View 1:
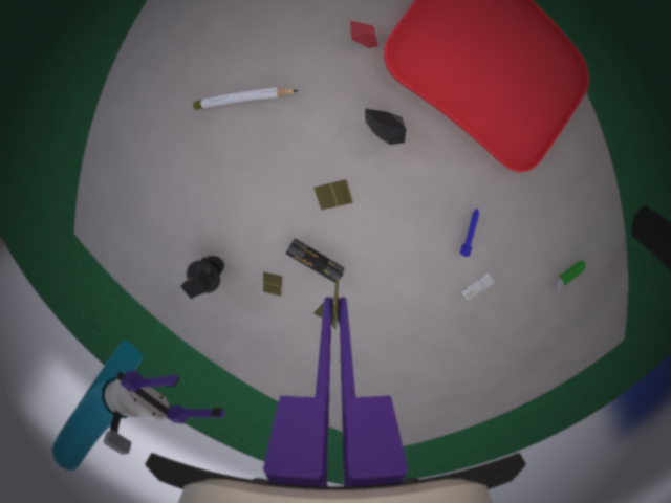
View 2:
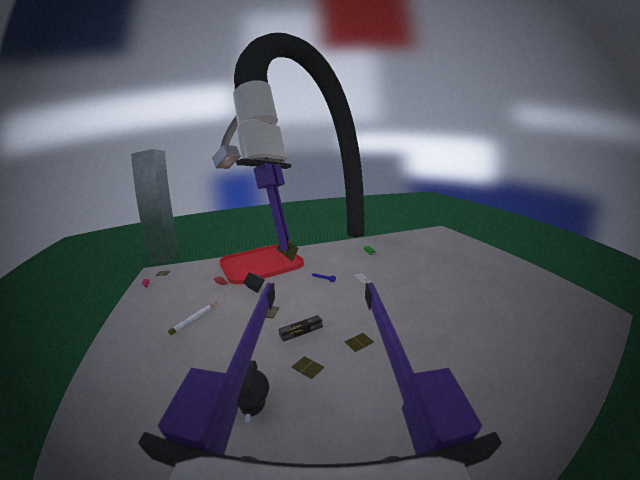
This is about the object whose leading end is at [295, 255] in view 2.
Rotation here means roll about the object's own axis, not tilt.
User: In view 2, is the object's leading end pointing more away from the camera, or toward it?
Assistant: toward
